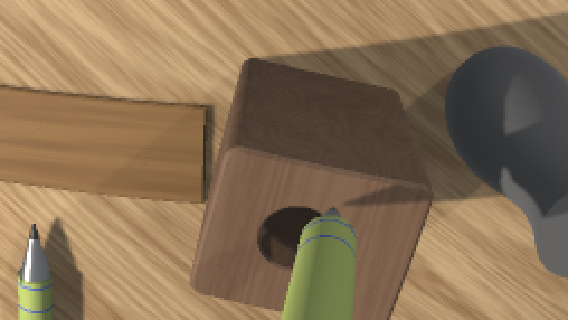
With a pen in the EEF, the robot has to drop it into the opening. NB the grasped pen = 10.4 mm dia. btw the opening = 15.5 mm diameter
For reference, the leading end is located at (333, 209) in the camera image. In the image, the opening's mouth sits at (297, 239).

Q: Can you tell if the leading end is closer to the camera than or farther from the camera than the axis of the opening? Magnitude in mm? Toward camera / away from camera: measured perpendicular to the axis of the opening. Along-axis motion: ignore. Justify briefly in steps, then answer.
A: Leading end at (333, 209), opening at (297, 239)
Gap along the axis ≈ 1.8 mm
Pushed straight in, it lands at (333, 205)
Its miss has a component of 31.9 px closer to the camera
Scale that way ≈ 4.08 px/mm
Offset = 31.9 / 4.08 = 7.8 mm
Answer: 7.8 mm closer
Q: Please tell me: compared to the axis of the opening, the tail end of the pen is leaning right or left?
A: Left
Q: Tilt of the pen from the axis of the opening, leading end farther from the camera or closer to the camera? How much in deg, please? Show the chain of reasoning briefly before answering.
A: If it were straight, the pen would be seen about 27° from end-on
It's seen about 20° from end-on
Its tail end leans 27 - 20 = 7° closer to the camera, so its leading end points farther from the camera
Answer: 7 degrees farther
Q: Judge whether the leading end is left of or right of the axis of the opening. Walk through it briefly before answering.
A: Leading end at (333, 209), opening at (297, 239)
Gap along the axis ≈ 1.8 mm
Pushed straight in, it lands at (333, 205)
Its miss has a component of 37.2 px right
Scale that way ≈ 4.89 px/mm
Offset = 37.2 / 4.89 = 7.6 mm
Answer: Right
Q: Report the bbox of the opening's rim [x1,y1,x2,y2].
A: [260, 207, 334, 269]
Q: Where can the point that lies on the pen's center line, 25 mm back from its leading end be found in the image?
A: (326, 254)
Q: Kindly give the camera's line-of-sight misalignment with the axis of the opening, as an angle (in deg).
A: 29
